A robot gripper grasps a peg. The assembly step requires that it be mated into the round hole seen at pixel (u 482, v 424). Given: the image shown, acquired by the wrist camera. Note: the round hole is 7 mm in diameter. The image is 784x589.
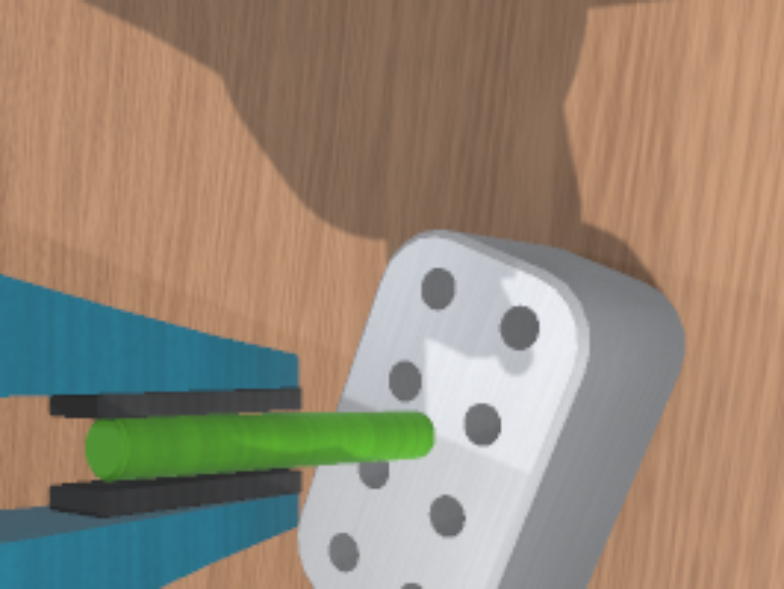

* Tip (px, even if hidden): (417, 434)
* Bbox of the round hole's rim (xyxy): [463, 402, 501, 446]
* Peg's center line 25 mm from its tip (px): (289, 440)
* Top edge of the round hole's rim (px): (480, 402)
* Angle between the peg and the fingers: 3°
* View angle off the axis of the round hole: 33°
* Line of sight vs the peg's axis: 33°
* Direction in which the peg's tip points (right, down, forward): [0.64, 0.03, 0.77]
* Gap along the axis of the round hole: 36 mm
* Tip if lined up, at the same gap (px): (333, 436)
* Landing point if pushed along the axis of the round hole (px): (560, 422)
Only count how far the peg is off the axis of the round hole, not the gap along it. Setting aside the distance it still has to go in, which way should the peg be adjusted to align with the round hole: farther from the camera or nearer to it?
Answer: Farther
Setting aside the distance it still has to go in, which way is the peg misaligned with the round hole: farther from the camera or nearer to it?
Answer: Nearer
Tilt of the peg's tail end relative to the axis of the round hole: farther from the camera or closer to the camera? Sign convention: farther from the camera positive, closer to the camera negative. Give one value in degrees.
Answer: -3
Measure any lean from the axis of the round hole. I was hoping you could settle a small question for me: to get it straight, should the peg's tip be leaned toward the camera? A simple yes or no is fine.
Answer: Yes
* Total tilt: 3°
